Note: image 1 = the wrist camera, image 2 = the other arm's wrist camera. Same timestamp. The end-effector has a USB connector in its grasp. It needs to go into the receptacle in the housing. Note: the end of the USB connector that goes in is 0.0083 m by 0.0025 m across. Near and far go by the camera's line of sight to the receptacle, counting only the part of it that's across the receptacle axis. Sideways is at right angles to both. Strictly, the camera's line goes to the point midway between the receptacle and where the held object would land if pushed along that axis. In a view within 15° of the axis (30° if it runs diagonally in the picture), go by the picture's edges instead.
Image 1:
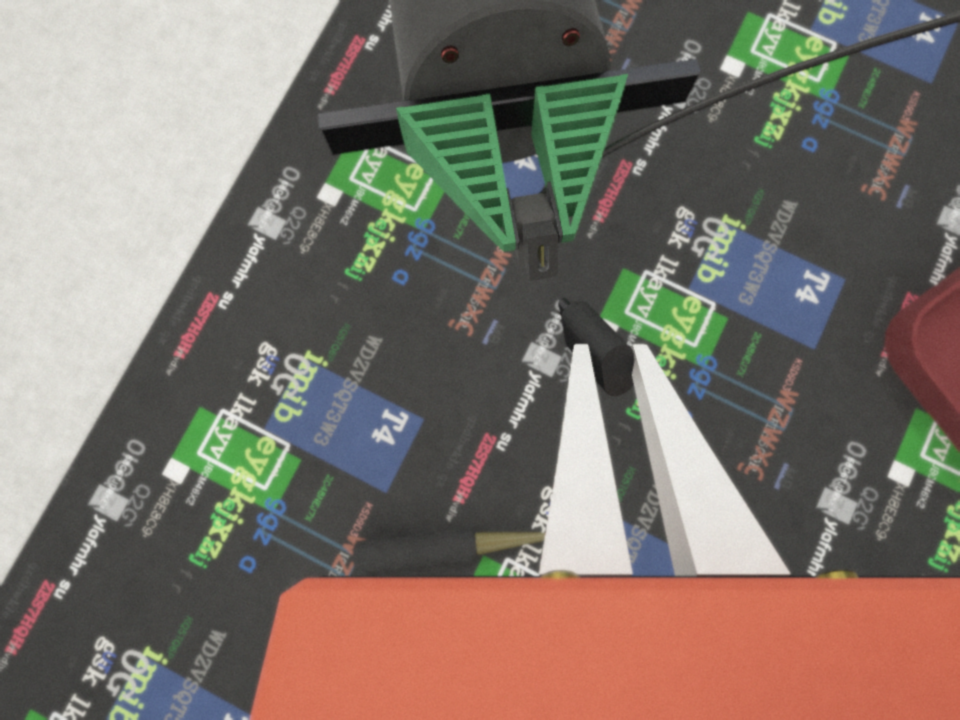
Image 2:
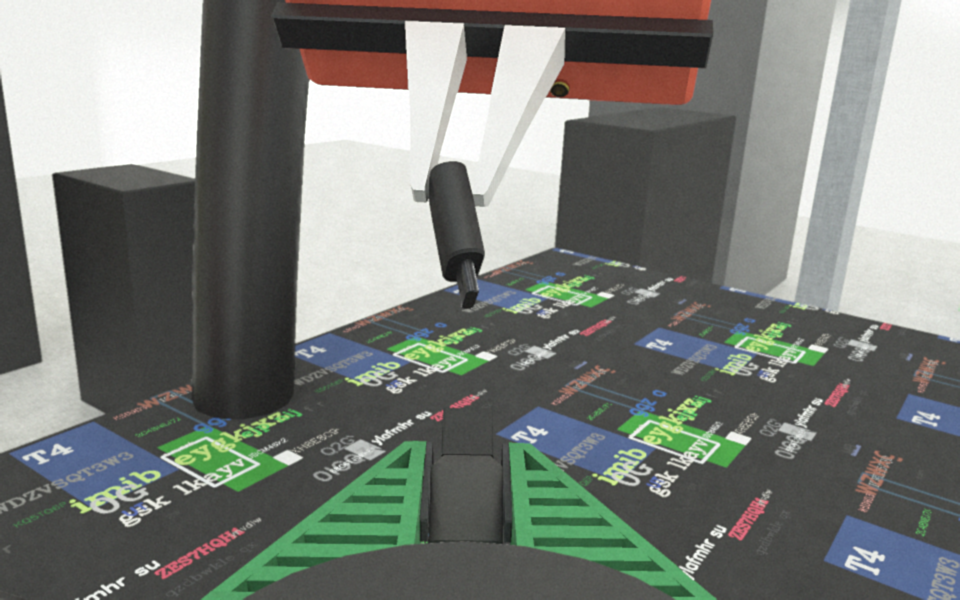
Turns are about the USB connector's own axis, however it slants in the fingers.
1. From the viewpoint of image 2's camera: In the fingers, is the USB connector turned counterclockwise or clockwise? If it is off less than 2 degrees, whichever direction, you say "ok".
Clockwise
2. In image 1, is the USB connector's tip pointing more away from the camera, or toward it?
Away
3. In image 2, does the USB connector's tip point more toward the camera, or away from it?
Toward
